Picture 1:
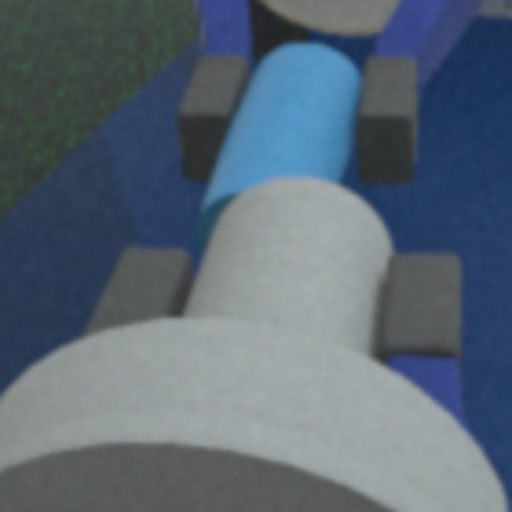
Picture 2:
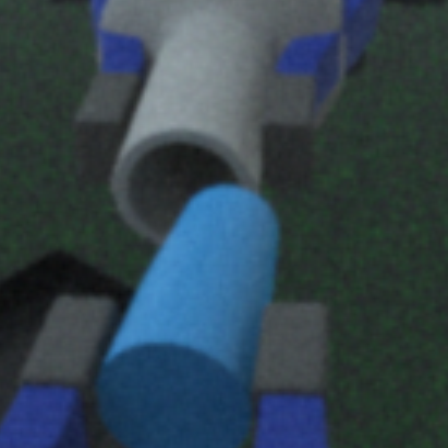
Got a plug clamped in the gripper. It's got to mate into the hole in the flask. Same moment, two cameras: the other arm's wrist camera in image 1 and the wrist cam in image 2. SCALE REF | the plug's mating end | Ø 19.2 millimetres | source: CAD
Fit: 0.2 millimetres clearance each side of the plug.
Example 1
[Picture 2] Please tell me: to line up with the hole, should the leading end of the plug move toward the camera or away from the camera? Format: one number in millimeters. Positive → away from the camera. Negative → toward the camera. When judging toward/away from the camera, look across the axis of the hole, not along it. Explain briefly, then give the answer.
Picture 2: tip at [230, 229], hole at [184, 193]
Picture 1: tip at [250, 240], hole at [302, 256]
Let g be the gap along the axis, d the offset away from picture 2's camera, and s the offset to the right in picture 2
s ≈ 8.7 mm
In picture 2 it looks 3.8 mm out along the axis: 0.54 g + 0.84 d - 0.04 s = 3.8
In picture 1 it looks 0.5 mm out along the axis: 0.53 g - 0.75 d - 0.39 s = 0.5
Solving: g = 7.5 mm, d = 0.1 mm
So: -0.1
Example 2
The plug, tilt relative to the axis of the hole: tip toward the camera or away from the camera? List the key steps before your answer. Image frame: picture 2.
Tip at [230, 229]
30 mm back along its center line: [194, 338]
If it were straight, that would be at [209, 350]
The difference has a component of 8.0 px toward the camera
At about 5.5 px/mm, that's 8.0 / 5.5 = 1.5 mm
Its rear end leans asin(1.5 / 30) = 3° that way, so its tip points away from the camera
So: Away
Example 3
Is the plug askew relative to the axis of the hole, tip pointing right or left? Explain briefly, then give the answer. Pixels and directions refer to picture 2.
Tip at [230, 229]
30 mm back along its center line: [194, 338]
If it were straight, that would be at [209, 350]
The difference has a component of 17.3 px left
At about 7.21 px/mm, that's 17.3 / 7.21 = 2.4 mm
Its rear end leans asin(2.4 / 30) = 5° that way, so its tip points right
So: Right
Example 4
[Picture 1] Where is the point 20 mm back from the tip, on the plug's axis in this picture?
[278, 169]
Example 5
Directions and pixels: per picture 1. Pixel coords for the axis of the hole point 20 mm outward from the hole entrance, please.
[318, 187]
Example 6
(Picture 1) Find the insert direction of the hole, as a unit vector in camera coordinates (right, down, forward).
[-0.02, 0.48, -0.87]
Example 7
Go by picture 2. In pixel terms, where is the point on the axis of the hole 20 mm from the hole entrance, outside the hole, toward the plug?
[166, 263]
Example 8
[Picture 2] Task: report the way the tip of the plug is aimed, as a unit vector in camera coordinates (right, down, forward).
[0.07, -0.50, 0.86]
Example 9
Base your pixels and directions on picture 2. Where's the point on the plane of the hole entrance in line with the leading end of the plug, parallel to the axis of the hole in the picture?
[234, 204]
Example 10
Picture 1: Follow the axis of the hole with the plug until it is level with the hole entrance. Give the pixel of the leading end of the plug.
[241, 268]
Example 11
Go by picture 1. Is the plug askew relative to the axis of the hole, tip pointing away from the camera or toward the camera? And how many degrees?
Away, 5°
